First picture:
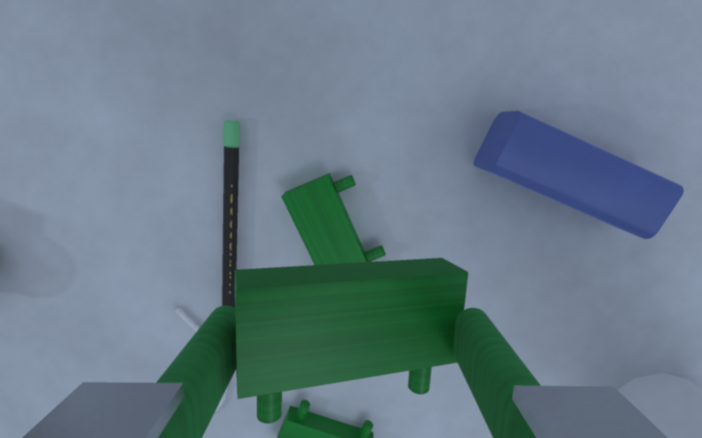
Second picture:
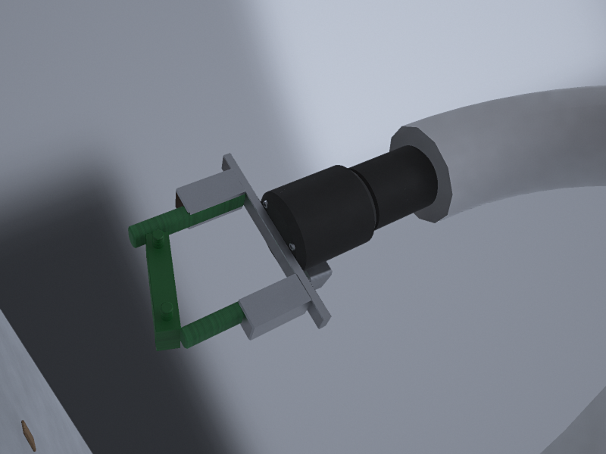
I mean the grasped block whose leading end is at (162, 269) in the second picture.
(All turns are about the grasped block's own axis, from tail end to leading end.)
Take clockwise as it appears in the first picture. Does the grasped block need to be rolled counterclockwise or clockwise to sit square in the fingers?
Clockwise
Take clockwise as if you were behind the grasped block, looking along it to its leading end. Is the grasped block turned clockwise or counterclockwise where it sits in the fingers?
Counterclockwise
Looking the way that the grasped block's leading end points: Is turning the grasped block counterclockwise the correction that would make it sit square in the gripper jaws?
No
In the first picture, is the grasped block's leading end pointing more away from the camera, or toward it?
Away
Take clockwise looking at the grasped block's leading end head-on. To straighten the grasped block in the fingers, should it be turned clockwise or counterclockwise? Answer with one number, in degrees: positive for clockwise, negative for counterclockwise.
-18
